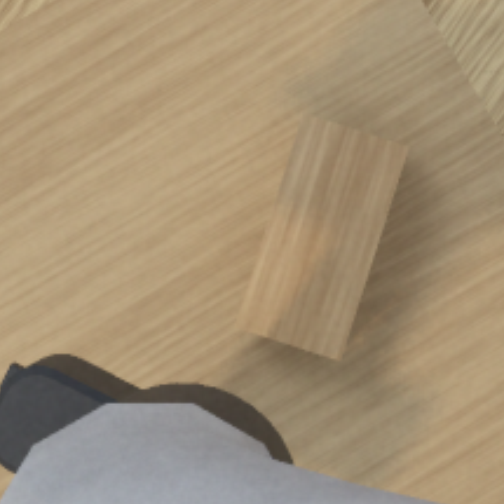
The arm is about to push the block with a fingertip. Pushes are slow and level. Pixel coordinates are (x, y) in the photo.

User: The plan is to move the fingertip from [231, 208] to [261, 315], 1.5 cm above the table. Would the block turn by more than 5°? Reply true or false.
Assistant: true
